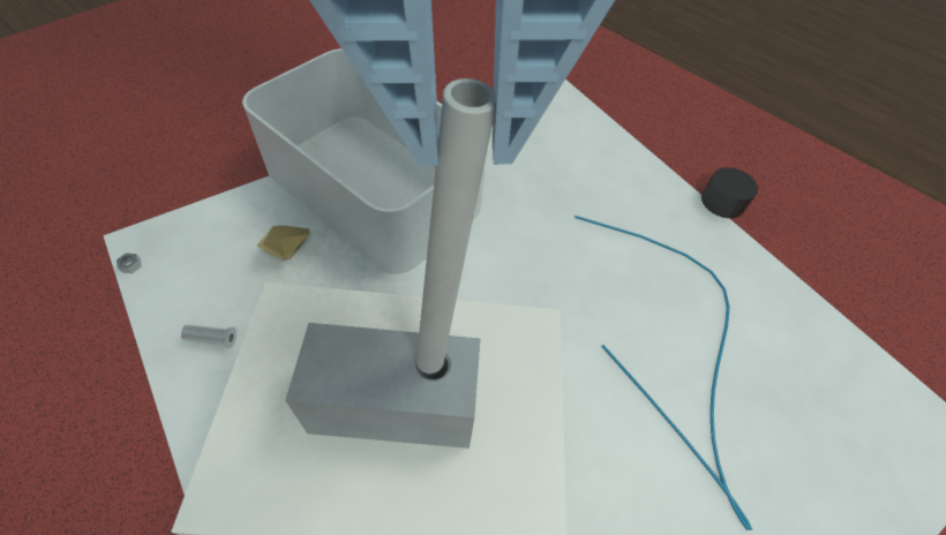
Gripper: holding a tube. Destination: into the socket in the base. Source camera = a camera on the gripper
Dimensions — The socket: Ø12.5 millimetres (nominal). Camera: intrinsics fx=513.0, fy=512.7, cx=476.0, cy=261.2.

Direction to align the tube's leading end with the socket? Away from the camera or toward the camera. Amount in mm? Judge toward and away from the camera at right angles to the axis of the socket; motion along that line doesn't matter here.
toward, 0.9 mm

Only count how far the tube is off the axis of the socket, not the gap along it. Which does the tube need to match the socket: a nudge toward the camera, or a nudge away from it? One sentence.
It needs a nudge toward the camera.

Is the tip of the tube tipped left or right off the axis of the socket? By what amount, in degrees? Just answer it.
left, 4 deg

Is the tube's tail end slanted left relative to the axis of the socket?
no

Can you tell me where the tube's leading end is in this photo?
(430, 360)

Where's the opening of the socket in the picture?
(433, 364)

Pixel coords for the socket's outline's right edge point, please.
(448, 363)

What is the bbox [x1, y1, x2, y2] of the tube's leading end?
[416, 347, 443, 373]

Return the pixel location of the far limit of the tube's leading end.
(429, 347)

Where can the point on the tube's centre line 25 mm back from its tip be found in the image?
(434, 332)

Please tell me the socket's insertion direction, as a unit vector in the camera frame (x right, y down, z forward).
[-0.06, 0.58, 0.81]

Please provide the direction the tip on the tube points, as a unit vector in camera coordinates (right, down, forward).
[-0.14, 0.58, 0.81]

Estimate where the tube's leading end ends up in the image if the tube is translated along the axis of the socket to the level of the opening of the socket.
(430, 362)

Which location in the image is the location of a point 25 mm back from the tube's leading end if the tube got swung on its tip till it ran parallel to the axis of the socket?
(429, 332)
